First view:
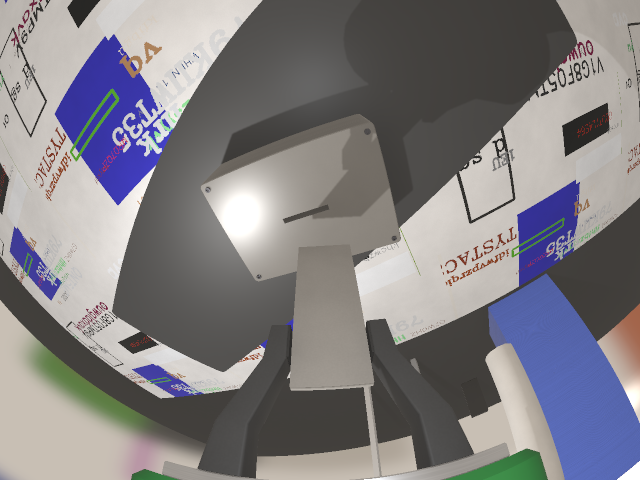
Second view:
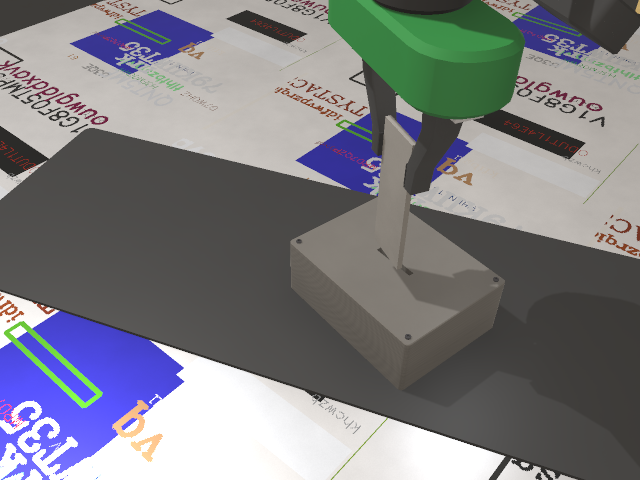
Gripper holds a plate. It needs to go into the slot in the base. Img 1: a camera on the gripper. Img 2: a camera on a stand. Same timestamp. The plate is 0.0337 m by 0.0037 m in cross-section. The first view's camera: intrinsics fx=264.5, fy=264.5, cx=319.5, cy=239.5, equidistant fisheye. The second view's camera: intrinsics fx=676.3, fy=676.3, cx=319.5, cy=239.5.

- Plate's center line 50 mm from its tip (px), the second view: (394,194)
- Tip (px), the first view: (324,247)
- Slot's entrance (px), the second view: (394,261)
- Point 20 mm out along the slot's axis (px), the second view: (397,240)
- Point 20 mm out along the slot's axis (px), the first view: (304,228)
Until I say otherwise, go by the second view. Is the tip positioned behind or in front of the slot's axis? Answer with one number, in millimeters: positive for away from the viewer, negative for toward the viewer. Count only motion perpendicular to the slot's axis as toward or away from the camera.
-17.3
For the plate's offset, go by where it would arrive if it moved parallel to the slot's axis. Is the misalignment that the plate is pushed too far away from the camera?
No
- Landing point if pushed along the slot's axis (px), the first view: (323,229)
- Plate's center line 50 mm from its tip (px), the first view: (327,303)
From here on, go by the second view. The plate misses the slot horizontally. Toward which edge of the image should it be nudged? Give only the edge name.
right
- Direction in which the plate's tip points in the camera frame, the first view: [-0.02, -0.55, 0.83]
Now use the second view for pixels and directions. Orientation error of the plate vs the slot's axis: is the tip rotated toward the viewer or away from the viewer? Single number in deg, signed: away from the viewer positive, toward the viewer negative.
0.0
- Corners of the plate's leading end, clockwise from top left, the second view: (374,238), (378,237), (401,268), (396,269)
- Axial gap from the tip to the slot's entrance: 22.8 mm
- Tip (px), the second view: (387,252)
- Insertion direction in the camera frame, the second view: [-0.02, 0.75, 0.66]
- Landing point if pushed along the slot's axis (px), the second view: (384,277)
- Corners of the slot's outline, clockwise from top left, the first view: (282,218), (327,204), (329,209), (284,223)
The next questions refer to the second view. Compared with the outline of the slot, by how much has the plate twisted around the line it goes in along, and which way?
Clockwise, 15.8°.
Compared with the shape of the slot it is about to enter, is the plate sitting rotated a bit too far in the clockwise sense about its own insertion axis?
Yes
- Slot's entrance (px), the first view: (305,214)
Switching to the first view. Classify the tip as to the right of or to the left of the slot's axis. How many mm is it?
Right, 12.6 mm
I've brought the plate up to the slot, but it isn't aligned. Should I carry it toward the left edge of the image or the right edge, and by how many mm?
The left edge, 12.6 mm
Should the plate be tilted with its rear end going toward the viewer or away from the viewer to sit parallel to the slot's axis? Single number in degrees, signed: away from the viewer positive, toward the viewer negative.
0.0
